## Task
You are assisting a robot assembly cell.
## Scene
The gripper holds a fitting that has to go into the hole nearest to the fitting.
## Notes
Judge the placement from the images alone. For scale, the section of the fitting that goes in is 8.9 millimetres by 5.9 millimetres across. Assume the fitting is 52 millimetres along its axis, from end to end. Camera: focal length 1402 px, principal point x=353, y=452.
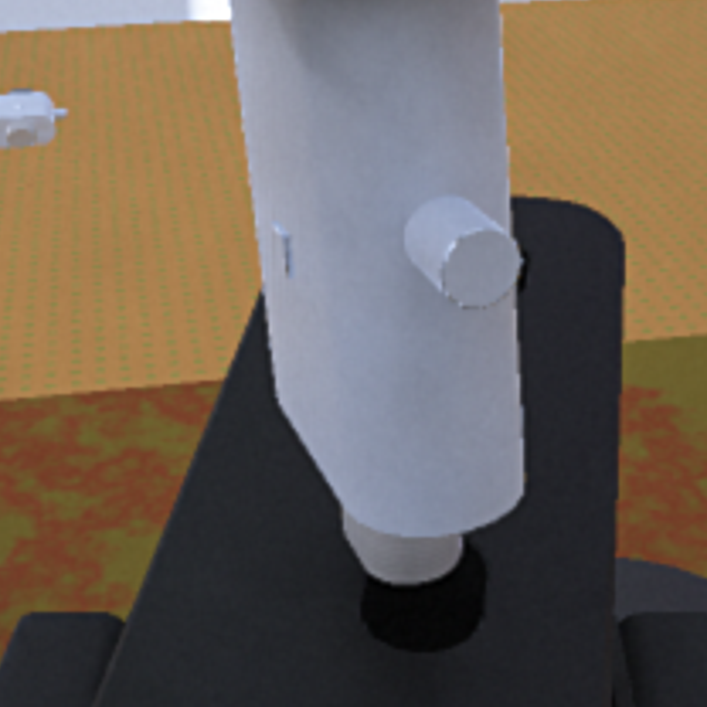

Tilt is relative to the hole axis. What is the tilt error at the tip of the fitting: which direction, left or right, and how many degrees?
Right, 5°
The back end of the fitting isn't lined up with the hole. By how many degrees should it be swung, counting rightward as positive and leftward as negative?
+5°
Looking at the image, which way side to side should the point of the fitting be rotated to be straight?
Left
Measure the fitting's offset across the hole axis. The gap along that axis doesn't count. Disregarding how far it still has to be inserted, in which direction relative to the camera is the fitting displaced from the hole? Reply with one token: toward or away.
away
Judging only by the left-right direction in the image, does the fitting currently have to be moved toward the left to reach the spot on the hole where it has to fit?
No
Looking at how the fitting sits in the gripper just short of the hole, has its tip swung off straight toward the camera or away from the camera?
Its tip has swung 8° toward the camera.
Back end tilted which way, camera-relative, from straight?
Away from the camera.
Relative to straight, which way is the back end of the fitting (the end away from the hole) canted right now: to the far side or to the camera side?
Far side
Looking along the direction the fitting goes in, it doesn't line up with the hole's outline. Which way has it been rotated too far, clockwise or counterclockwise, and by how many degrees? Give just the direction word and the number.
counterclockwise 28
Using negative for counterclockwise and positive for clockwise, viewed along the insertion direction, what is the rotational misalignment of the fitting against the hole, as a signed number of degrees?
-28°
